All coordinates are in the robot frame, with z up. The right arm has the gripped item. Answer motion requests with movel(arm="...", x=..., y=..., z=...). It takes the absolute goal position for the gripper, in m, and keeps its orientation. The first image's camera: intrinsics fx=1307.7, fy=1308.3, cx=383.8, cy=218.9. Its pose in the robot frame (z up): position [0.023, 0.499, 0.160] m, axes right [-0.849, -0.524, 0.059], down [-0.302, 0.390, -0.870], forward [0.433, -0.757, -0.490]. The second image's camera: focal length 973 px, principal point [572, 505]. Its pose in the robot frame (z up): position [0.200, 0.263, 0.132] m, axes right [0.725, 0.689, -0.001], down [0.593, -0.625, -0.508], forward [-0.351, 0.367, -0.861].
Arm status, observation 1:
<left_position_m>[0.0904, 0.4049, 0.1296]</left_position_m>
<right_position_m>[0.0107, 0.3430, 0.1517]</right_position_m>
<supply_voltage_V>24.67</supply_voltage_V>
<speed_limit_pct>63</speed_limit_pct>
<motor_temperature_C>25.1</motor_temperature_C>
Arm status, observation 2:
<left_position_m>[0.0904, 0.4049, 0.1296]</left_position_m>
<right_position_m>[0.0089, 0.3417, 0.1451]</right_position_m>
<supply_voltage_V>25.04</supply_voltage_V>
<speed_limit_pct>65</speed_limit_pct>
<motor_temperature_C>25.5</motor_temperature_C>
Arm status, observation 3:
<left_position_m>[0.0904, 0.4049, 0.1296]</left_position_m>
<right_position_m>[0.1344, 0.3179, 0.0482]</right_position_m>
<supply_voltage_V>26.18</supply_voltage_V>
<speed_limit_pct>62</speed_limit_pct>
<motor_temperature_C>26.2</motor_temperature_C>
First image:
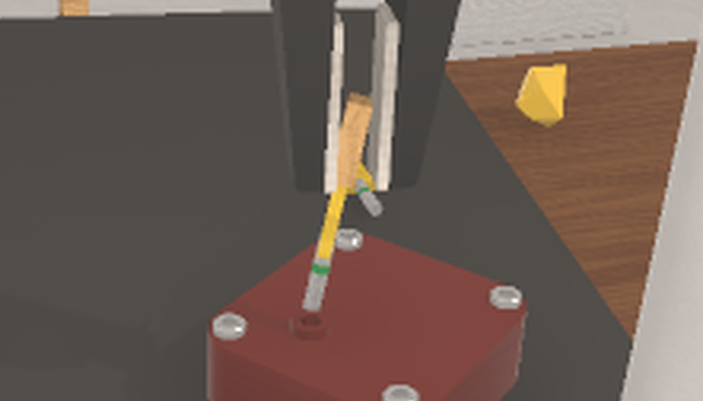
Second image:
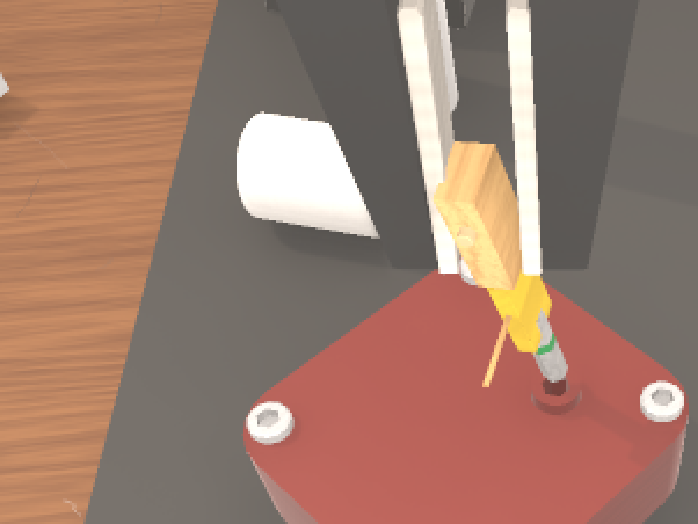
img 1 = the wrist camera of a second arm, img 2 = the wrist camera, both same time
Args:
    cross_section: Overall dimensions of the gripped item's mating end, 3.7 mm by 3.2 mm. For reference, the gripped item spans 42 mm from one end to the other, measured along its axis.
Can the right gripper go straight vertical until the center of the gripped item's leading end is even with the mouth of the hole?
movel(arm="right", x=0.1344, y=0.3179, z=0.0451)
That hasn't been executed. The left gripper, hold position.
movel(arm="left", x=0.0904, y=0.4049, z=0.1296)
